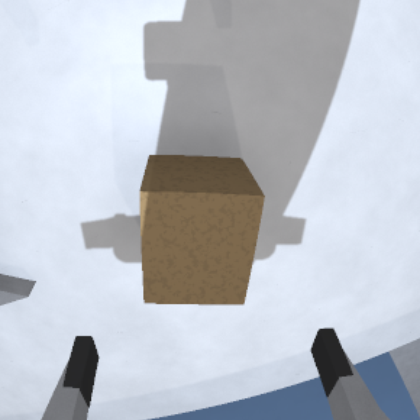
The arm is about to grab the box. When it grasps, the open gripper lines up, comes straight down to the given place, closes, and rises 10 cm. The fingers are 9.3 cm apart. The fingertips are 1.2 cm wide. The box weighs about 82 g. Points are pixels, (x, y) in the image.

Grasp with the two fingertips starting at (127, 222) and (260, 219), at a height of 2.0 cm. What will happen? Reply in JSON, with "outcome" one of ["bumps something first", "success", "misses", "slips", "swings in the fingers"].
{"outcome": "success"}
